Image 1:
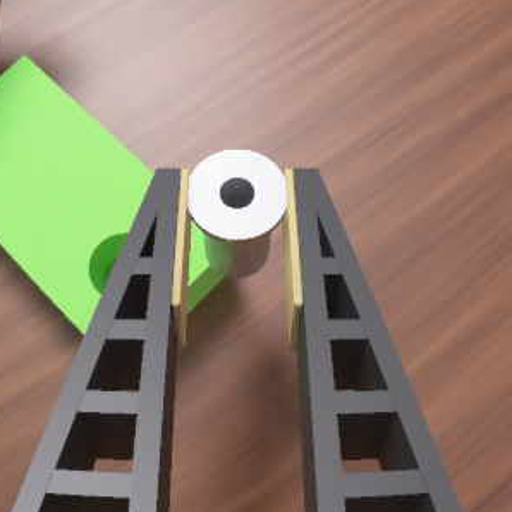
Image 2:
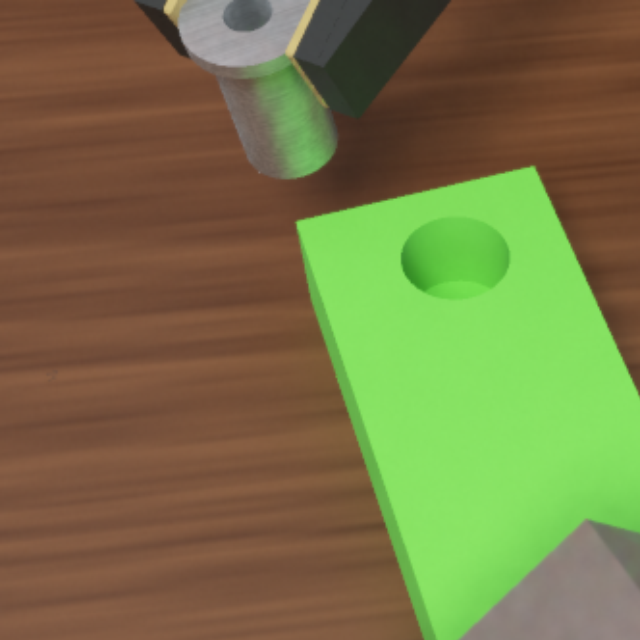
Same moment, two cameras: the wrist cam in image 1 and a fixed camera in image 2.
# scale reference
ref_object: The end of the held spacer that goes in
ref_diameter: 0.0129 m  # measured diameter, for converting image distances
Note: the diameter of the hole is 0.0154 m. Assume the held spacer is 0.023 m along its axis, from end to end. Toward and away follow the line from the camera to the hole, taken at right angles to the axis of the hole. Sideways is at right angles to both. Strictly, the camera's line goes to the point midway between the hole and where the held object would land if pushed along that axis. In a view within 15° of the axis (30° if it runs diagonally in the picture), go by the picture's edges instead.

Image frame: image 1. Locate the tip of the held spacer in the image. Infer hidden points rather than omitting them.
(237, 248)

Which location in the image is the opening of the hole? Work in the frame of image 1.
(123, 266)

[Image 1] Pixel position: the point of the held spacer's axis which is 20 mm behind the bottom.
(237, 200)

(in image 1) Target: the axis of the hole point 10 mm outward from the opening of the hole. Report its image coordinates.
(113, 252)

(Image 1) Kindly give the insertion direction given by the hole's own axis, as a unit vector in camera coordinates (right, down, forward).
[0.05, 0.39, 0.92]

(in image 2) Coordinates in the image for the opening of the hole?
(455, 257)

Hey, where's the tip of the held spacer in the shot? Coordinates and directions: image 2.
(291, 142)

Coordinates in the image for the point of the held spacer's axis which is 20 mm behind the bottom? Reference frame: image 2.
(253, 30)

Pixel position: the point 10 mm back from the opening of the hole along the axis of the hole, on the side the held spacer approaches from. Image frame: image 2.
(452, 206)

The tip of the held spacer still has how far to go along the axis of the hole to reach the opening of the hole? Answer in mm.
10 mm

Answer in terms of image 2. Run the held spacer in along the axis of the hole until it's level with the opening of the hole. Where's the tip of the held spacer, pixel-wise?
(302, 197)

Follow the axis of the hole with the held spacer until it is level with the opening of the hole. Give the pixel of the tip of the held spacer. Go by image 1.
(239, 263)

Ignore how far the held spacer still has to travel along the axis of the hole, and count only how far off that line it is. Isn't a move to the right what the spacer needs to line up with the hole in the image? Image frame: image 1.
No

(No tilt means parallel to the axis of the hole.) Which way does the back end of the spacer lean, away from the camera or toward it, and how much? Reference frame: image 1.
Away from the camera, 5 degrees.

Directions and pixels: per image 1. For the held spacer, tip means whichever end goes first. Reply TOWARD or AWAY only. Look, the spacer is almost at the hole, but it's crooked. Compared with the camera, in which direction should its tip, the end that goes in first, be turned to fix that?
AWAY

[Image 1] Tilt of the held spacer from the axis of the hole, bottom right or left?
left

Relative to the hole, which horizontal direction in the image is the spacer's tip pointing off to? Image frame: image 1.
Left

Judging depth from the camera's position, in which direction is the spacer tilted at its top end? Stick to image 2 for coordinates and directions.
Toward the camera's position
